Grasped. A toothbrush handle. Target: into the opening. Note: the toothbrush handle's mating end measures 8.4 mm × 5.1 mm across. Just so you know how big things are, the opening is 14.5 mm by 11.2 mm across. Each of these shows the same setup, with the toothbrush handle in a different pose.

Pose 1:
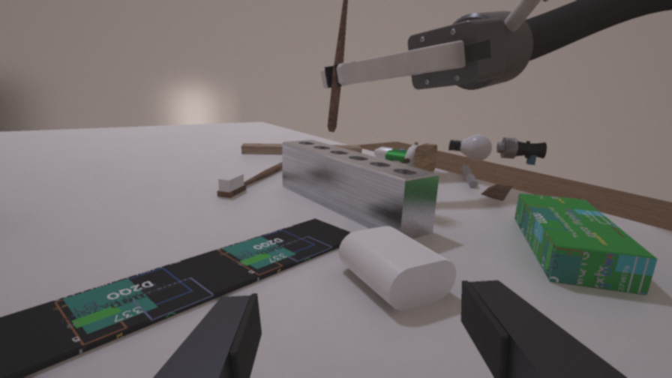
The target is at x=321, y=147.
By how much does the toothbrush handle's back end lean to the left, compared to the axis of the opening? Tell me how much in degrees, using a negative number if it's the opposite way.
-4
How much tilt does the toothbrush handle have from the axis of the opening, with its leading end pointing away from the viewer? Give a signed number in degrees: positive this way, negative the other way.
-4
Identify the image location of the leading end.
x=331, y=131
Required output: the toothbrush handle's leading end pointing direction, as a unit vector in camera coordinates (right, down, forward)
[-0.11, 0.97, 0.21]

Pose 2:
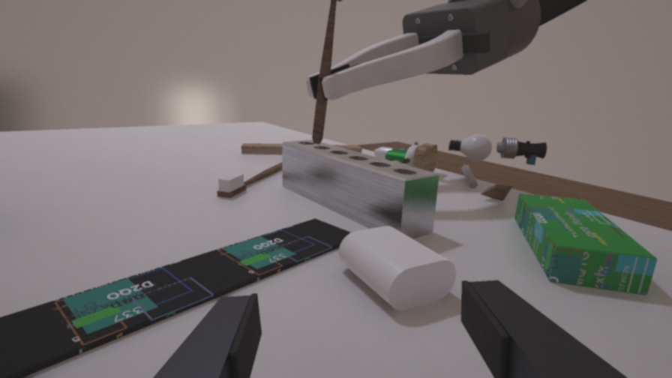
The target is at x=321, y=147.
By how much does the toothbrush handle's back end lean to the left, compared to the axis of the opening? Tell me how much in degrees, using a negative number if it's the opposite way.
-5
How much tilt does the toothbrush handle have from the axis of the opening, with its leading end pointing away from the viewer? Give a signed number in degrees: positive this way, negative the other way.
8
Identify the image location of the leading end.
x=316, y=143
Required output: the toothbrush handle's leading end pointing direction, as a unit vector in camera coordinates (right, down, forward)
[-0.13, 0.90, 0.41]

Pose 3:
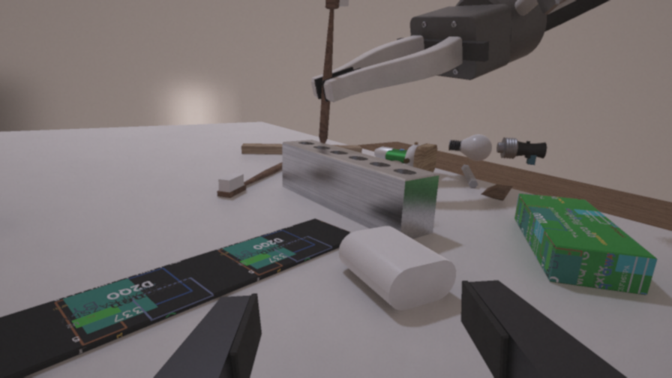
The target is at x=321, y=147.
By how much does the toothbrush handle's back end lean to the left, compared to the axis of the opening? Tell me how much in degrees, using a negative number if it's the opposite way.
-2
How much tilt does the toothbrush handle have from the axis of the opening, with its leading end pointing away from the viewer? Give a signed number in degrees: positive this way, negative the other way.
4
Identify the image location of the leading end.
x=322, y=142
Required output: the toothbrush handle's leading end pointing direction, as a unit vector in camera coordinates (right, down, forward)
[-0.08, 0.94, 0.33]

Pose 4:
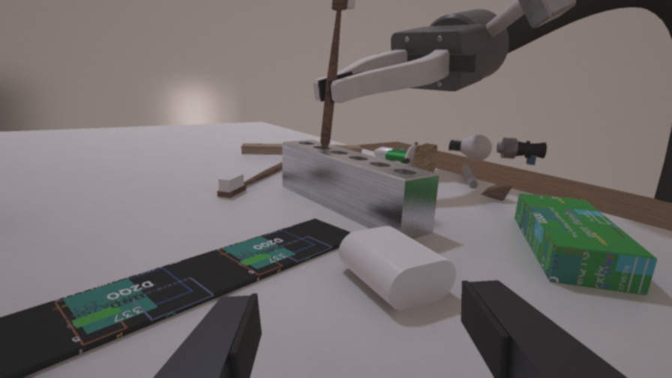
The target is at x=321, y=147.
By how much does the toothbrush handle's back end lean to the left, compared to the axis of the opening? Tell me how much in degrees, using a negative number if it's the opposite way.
-4
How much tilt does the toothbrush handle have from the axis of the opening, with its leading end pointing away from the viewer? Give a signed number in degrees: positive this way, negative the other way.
-3
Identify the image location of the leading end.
x=324, y=147
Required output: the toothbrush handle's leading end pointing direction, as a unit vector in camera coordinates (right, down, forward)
[-0.11, 0.97, 0.22]

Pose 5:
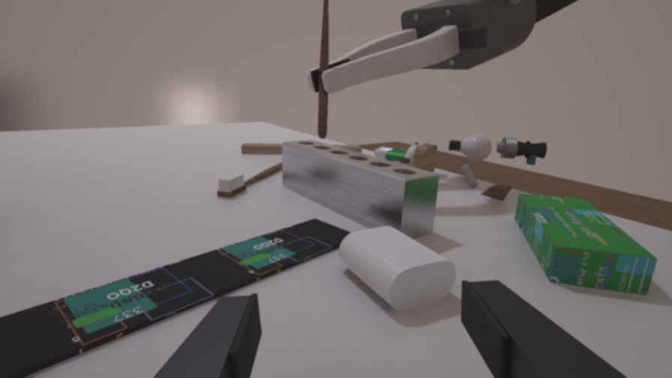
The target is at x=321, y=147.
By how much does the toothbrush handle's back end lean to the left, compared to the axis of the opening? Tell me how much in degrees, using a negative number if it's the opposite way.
0
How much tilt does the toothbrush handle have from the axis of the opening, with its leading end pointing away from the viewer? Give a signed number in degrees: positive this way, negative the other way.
0
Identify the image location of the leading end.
x=322, y=138
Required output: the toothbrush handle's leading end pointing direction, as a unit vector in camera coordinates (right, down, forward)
[-0.04, 0.96, 0.28]

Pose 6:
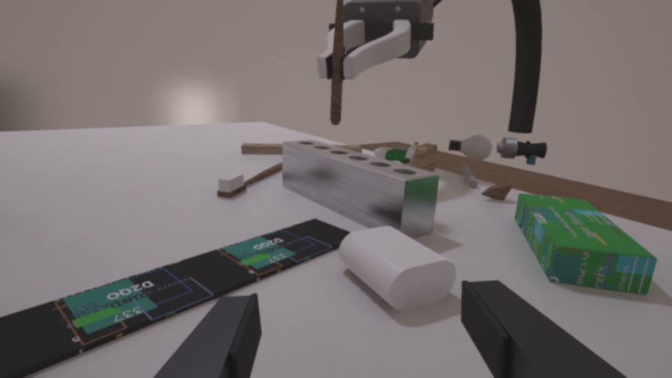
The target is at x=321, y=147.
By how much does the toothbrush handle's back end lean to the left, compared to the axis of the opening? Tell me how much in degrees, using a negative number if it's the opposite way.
0
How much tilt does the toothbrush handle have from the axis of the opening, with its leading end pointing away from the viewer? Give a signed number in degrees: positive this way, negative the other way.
0
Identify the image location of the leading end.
x=335, y=124
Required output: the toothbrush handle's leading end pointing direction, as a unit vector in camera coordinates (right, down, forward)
[-0.04, 0.96, 0.28]

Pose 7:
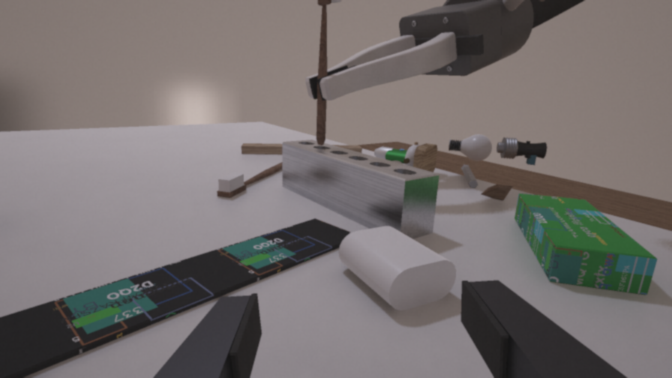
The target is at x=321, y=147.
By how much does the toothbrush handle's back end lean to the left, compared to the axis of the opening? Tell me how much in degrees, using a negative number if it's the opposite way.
0
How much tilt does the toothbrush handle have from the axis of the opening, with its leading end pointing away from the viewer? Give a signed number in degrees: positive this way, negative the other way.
0
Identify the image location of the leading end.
x=320, y=144
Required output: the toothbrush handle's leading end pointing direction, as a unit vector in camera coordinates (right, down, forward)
[-0.04, 0.96, 0.28]
